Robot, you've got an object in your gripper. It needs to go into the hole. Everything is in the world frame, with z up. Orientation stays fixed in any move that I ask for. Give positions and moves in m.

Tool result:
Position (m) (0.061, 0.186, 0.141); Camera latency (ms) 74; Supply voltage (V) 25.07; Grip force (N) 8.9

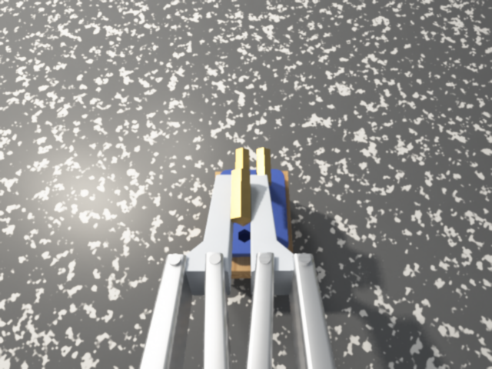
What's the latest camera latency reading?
74 ms
